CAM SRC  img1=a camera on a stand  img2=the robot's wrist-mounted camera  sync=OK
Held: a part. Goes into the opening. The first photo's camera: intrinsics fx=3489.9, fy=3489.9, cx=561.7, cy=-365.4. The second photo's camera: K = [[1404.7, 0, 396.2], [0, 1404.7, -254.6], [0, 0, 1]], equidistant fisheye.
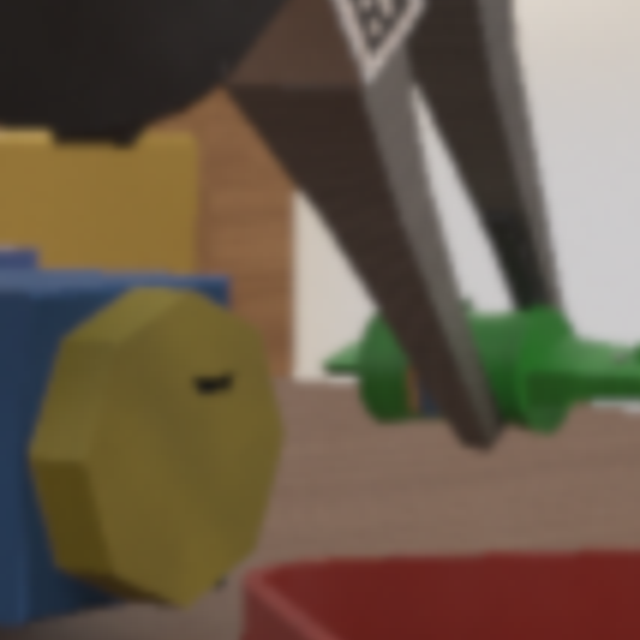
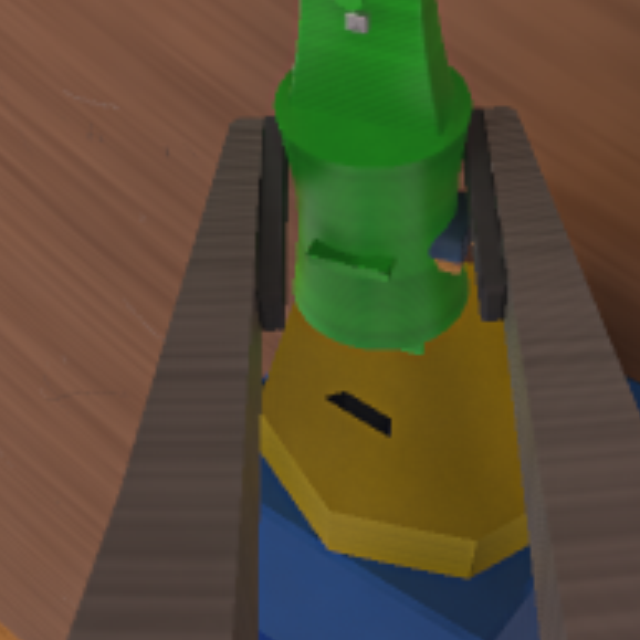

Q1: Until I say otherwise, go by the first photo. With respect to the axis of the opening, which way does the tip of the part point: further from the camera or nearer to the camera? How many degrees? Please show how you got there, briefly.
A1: If it were straight, the part would be seen about 53° from end-on
It's seen about 58° from end-on
Its tail end leans 58 - 53 = 5° further from the camera, so its tip points nearer to the camera
So: nearer, 5°

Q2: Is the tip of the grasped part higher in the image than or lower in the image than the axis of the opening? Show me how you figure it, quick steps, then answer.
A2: Tip at (336, 359), opening at (213, 384)
Gap along the axis ≈ 27.6 mm
Pushed straight in, it lands at (190, 350)
Its miss has a component of 32.4 px toward the top of the picture
Scale that way ≈ 6.76 px/mm
Offset = 32.4 / 6.76 = 4.8 mm
So: higher

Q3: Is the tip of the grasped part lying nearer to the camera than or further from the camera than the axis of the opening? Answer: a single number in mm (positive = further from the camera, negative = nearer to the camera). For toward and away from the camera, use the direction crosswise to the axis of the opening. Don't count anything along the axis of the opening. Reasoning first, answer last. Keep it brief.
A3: The first photo: tip at (336, 359), opening at (213, 384)
The second photo: tip at (383, 338), opening at (362, 411)
Let g be the gap along the axis, d the offset away from the first photo's camera, and s the offset downward in the first photo
s ≈ -4.8 mm
In the first photo it looks 17.6 mm out along the axis: 0.78 g + 0.63 d = 17.6
In the second photo it looks 1.8 mm across the axis (right is positive): -0.78 d + 0.63 s = 1.8
Solving: g = 27.6 mm, d = -6.2 mm
So: -6.2

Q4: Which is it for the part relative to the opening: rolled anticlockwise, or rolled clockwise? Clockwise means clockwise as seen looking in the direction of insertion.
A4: anticlockwise

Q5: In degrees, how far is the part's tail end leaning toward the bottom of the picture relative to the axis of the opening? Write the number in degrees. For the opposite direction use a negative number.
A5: 0
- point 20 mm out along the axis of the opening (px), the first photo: (318, 391)
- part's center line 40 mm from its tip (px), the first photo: (577, 372)
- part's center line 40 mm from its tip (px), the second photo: (371, 65)
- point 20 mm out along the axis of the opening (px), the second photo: (368, 322)
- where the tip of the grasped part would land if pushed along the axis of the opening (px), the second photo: (374, 462)
